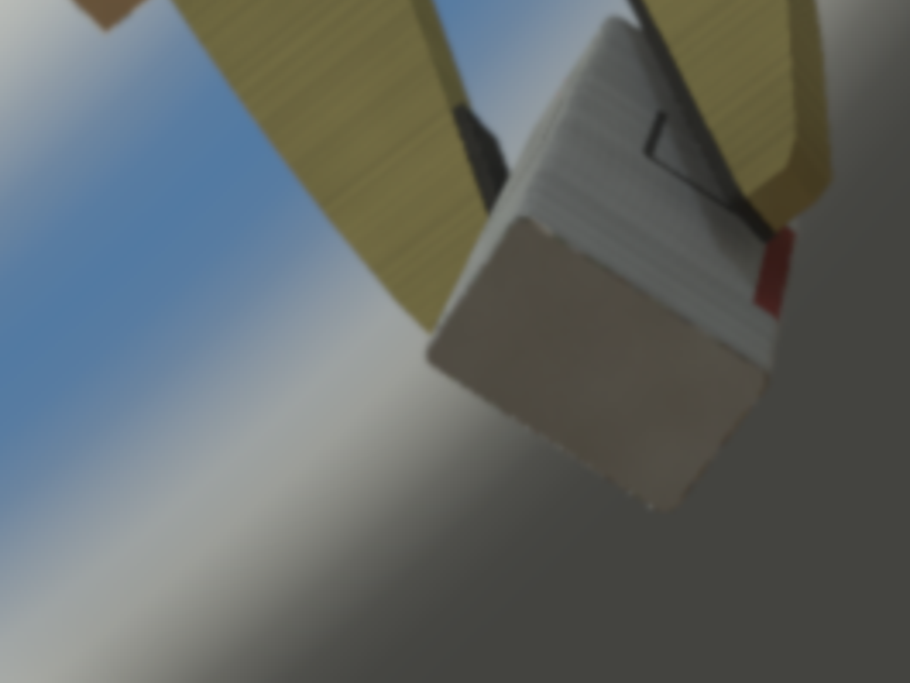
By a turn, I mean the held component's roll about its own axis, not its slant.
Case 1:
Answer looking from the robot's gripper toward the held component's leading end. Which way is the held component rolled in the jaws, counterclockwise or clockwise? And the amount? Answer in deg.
Clockwise, 19.6°
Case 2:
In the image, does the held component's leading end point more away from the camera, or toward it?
Toward
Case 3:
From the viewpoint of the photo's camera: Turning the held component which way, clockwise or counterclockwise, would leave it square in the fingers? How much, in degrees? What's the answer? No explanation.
Clockwise, 19.6°
